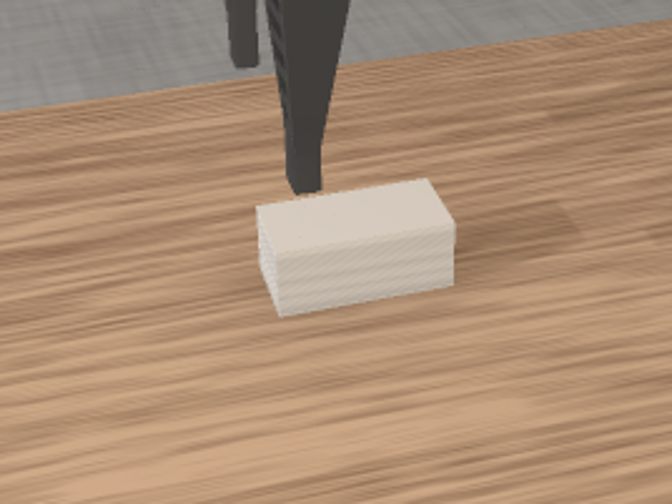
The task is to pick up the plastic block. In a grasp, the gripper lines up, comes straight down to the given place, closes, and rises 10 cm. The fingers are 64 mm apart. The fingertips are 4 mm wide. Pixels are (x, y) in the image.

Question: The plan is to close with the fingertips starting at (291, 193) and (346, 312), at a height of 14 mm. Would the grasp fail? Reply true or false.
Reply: false
